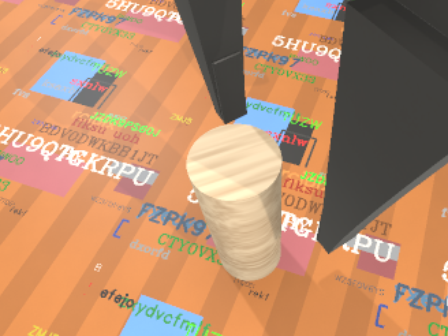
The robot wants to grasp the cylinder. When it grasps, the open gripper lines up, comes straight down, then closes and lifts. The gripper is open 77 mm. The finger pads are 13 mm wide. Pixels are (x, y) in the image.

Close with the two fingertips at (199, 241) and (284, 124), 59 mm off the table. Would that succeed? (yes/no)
yes
